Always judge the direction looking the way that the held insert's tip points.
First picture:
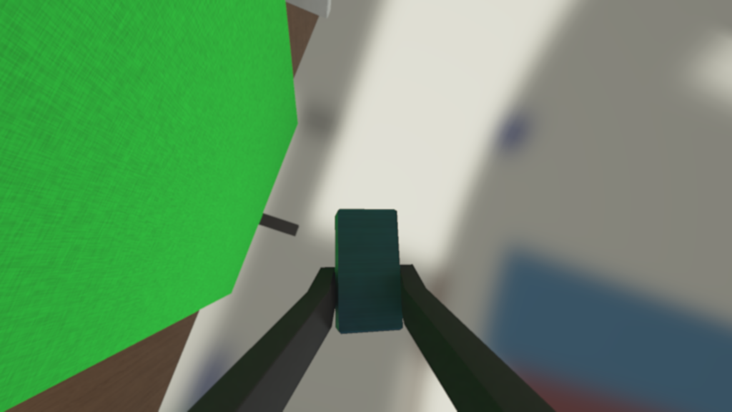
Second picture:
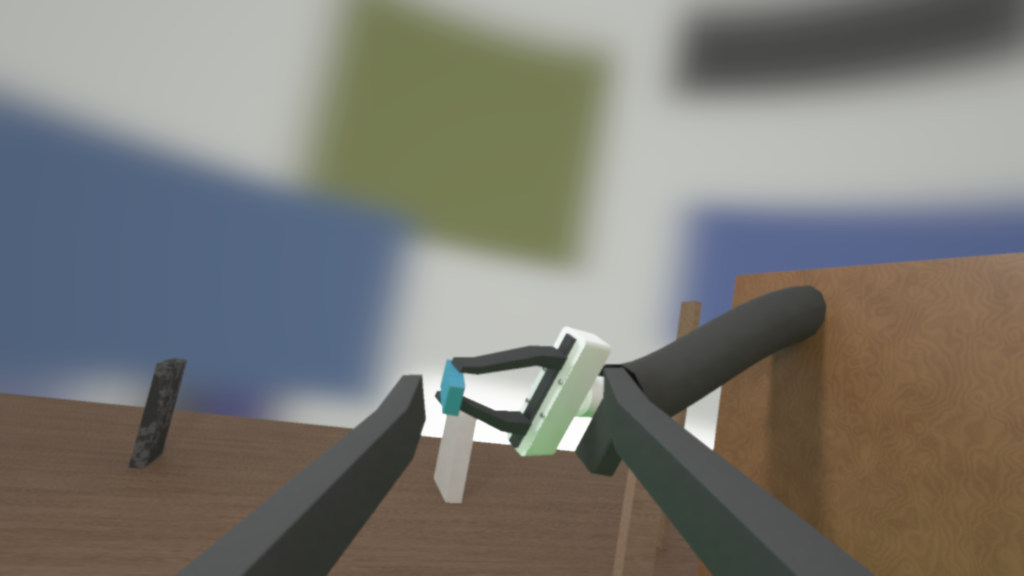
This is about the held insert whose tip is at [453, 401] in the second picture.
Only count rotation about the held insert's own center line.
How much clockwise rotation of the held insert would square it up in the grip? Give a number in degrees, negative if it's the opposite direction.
-12

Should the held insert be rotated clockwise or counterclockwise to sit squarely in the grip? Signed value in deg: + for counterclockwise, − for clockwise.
12
